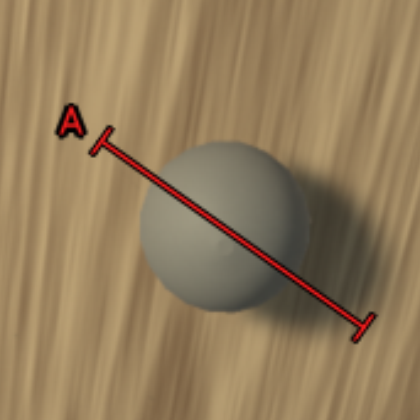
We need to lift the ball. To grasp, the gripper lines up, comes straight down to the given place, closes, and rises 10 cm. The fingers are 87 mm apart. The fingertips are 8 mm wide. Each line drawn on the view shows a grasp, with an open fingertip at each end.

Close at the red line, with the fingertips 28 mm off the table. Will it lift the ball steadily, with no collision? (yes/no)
yes
